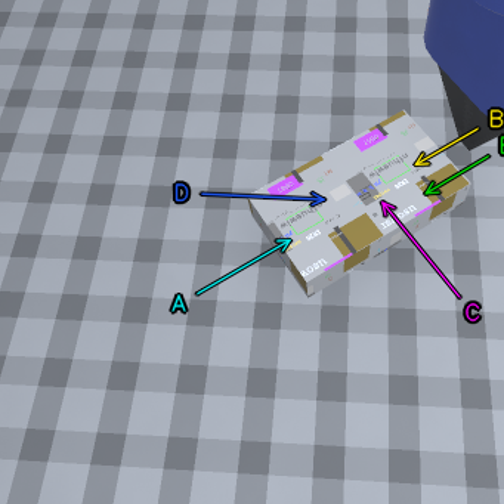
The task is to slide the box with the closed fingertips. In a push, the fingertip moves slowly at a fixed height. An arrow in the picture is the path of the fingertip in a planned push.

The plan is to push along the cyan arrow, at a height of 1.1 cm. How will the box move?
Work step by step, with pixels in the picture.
The push goes from (197, 293) to (289, 240).
In the picture, it goes mostly right.
The center of mass is at (358, 199).
The push's line passes through the center of mass.
Pushing right, through the center of mass, slides it with almost no turn.
Answer: It slides along with almost no turn.
